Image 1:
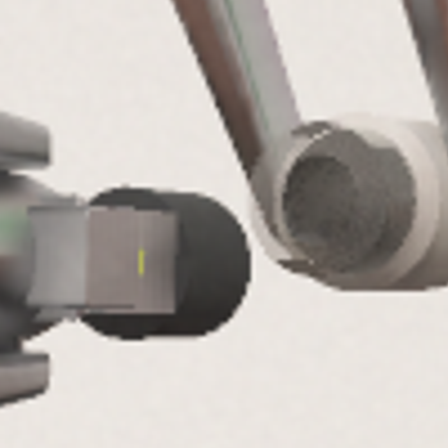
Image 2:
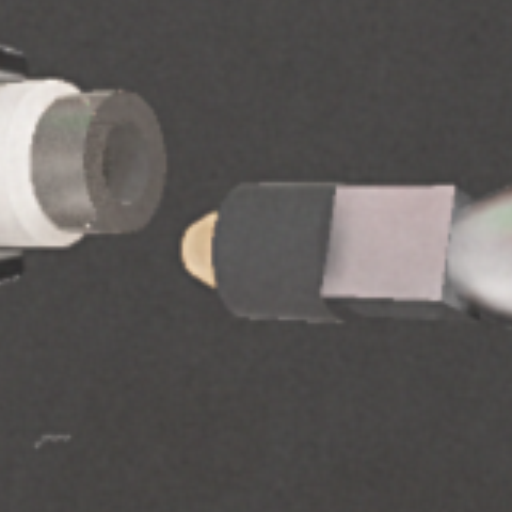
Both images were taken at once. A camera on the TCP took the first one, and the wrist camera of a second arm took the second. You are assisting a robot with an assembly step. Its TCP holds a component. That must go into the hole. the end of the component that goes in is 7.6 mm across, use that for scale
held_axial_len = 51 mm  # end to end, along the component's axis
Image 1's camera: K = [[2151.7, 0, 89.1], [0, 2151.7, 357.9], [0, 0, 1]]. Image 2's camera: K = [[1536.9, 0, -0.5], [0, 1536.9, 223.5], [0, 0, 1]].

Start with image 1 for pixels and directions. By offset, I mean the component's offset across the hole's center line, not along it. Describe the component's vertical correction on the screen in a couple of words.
Move it up
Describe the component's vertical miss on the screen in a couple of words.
Too far down
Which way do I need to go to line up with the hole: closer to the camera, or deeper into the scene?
Closer to the camera.
